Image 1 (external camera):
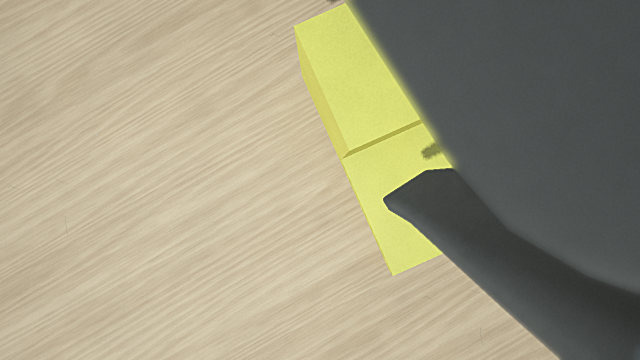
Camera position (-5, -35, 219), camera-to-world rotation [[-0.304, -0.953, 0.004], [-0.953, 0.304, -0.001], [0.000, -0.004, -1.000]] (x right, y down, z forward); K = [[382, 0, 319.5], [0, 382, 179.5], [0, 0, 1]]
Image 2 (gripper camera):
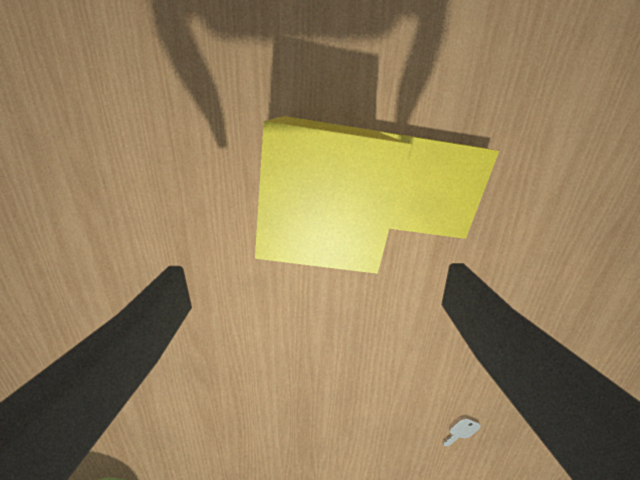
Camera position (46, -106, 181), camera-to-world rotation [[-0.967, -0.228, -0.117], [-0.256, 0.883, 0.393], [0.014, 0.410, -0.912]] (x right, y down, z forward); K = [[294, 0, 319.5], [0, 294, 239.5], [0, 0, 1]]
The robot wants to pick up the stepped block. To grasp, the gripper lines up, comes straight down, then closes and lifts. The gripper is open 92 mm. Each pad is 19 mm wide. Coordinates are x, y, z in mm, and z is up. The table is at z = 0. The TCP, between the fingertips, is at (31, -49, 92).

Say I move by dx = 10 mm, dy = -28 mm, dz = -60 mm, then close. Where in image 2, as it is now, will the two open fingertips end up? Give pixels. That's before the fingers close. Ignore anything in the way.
(219, 171) and (402, 170)

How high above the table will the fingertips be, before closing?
32 mm

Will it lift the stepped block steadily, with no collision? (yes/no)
yes

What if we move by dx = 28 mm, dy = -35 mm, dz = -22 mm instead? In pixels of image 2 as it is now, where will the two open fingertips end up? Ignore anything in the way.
(140, 161) and (390, 159)

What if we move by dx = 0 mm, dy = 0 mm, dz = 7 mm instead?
(180, 299) and (452, 296)
